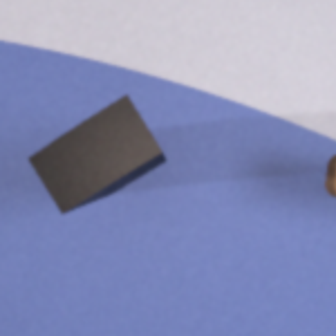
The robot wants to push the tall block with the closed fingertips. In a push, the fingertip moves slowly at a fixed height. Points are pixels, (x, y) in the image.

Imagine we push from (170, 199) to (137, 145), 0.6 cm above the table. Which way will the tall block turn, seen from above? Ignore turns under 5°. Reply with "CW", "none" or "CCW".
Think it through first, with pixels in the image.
In the image, it goes mostly up.
The center of mass is at (116, 159). Projected to the push's height, it's at (128, 161).
The push's line passes right of the center of mass.
Pushing up, right of the center of mass, turns it counterclockwise.
Answer: CCW
